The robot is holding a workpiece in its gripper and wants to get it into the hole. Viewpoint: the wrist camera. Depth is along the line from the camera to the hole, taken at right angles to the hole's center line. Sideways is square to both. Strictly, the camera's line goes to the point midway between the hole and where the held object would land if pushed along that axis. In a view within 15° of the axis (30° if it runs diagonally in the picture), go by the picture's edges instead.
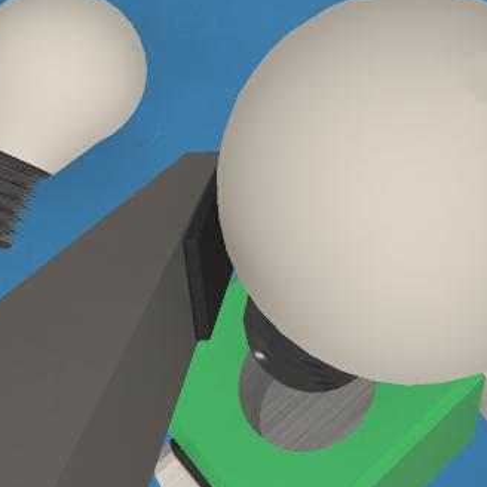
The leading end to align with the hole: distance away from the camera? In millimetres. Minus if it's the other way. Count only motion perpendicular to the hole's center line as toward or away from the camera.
-4.7
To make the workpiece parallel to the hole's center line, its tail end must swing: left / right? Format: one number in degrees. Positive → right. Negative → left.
-19
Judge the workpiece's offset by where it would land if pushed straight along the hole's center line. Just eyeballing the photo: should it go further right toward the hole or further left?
It should go further left.
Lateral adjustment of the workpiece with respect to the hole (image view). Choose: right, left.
Left
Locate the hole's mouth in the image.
x=307, y=380
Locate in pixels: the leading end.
x=312, y=325
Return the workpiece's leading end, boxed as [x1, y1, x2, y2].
[248, 265, 374, 389]
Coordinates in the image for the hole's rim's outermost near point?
x=330, y=445
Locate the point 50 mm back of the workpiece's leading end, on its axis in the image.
x=399, y=206
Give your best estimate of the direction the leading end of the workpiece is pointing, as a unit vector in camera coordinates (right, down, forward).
[-0.35, 0.50, 0.79]
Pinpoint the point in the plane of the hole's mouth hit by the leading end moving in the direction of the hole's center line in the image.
x=320, y=349
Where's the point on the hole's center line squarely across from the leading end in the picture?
x=298, y=358
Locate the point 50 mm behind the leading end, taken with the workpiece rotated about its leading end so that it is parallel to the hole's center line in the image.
x=272, y=202
